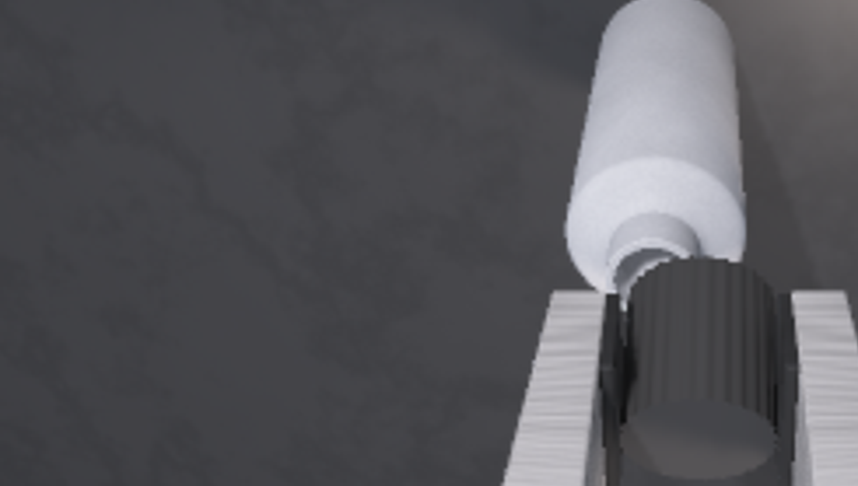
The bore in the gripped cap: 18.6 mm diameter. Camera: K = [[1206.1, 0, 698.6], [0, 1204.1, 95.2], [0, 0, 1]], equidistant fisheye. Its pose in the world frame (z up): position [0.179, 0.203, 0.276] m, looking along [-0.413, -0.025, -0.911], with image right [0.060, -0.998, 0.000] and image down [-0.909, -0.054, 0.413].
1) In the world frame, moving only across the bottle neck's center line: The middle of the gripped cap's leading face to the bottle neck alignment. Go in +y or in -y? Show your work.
Move right ≈ -8.2 mm, along [0.03, -1.00, 0.00]
Move away from the camera ≈ 4.3 mm, along [-1.00, -0.03, 0.00]
y: -8.2 × -1.0 + 4.3 × -0.03 = 8.1 mm
So: +y

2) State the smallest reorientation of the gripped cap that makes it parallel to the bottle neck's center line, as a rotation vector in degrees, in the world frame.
[0, 18, 0]

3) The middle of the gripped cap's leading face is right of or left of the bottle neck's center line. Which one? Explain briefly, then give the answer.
Leading end at [701, 302], bottle neck at [652, 281]
Gap along the axis ≈ 12.5 mm
Pushed straight on, it lands at [701, 261]
Its miss has a component of 47.7 px right
Scale that way ≈ 5.83 px/mm
Offset = 47.7 / 5.83 = 8.2 mm
So: right

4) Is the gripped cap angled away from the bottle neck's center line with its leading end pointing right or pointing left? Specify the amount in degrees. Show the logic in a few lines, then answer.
Leading end at [701, 302]
20 mm back along its center line: [698, 406]
If it were straight, that would be at [701, 377]
The difference has a component of 1.3 px left
At about 6.69 px/mm, that's 1.3 / 6.69 = 0.2 mm
Its back end leans asin(0.2 / 20) = 1° that way, so its leading end points right
So: right, 1°

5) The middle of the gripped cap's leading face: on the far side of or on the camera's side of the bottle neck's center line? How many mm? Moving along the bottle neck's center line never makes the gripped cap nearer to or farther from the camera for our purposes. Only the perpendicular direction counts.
camera's side, 4.3 mm

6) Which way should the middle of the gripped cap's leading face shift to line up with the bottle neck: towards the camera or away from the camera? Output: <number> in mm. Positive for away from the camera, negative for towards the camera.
4.3

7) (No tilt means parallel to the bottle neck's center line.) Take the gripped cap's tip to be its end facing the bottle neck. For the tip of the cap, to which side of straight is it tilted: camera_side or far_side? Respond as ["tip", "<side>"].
["tip", "camera_side"]

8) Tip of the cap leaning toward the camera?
Yes
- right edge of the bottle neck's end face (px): [701, 282]
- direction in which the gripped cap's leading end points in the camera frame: [0.02, -0.68, 0.73]
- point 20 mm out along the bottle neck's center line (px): [648, 349]
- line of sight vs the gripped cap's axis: 53°
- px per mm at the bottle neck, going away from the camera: 4.8
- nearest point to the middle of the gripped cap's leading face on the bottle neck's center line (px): [650, 322]
